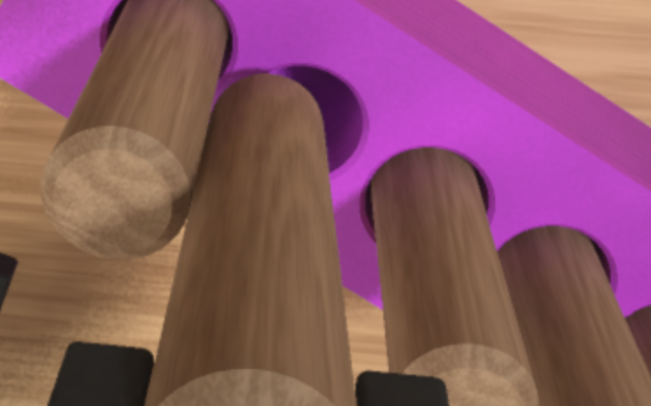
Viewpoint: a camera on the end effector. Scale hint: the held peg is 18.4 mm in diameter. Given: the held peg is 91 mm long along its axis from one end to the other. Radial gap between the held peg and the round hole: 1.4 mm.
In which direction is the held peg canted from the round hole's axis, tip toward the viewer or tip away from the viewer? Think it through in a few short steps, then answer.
Tip at [266, 125]
50 mm back along its center line: [259, 260]
If it were straight, that would be at [246, 316]
The difference has a component of 54.5 px toward the viewer
At about 7.33 px/mm, that's 54.5 / 7.33 = 7.4 mm
Its back end leans asin(7.4 / 50) = 9° that way, so its tip points away from the viewer
Answer: Away
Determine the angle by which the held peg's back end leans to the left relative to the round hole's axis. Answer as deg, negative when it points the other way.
-1
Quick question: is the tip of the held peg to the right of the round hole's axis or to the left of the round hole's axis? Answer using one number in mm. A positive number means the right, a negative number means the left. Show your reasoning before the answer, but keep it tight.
Tip at [266, 125], round hole at [300, 125]
Gap along the axis ≈ 5.7 mm
Pushed straight in, it lands at [267, 109]
Its miss has a component of 33.4 px to the left
Scale that way ≈ 5.97 px/mm
Offset = 33.4 / 5.97 = 5.6 mm
Answer: -5.6
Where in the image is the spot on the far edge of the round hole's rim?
[296, 181]
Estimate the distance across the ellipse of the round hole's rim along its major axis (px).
126
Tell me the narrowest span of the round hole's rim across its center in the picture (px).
113
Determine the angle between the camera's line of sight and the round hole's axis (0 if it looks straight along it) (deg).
27
